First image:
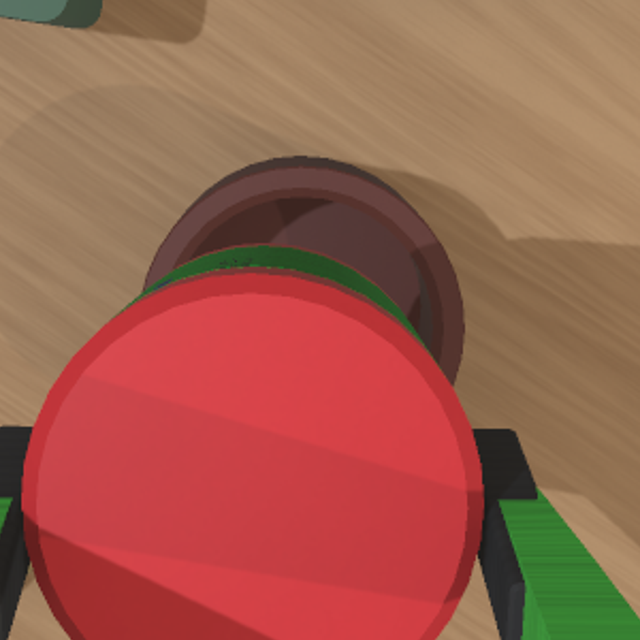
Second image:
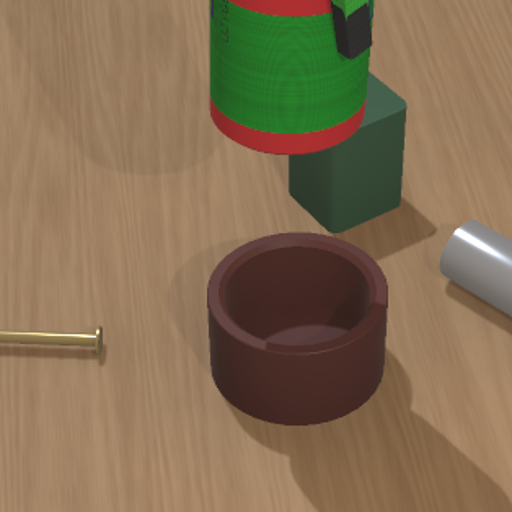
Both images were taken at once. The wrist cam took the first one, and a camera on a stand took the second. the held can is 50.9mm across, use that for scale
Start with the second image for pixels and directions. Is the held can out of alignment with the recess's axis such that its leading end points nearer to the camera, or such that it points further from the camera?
nearer

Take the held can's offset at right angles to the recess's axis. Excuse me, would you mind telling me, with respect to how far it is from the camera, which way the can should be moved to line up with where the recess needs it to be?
Nearer the camera

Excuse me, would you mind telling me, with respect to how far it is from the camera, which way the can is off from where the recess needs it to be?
Too far from the camera

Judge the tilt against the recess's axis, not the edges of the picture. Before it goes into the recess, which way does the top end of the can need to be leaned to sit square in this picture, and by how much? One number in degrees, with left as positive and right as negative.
2°

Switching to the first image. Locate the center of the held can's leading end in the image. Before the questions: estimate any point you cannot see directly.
(265, 411)

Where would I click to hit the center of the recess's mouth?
(301, 330)

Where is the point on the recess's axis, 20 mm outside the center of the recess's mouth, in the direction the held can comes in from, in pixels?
(301, 348)

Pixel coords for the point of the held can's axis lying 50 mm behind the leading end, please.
(255, 481)

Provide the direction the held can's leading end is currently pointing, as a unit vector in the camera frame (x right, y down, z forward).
[0.01, -0.10, 0.99]

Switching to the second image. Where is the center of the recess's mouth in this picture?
(297, 290)

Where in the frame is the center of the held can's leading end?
(286, 113)

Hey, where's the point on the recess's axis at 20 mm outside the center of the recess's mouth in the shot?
(297, 248)

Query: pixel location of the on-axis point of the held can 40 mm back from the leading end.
(291, 5)

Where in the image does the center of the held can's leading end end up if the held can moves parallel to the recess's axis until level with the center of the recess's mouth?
(287, 282)

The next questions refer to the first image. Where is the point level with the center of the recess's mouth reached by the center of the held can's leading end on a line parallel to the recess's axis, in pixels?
(273, 328)
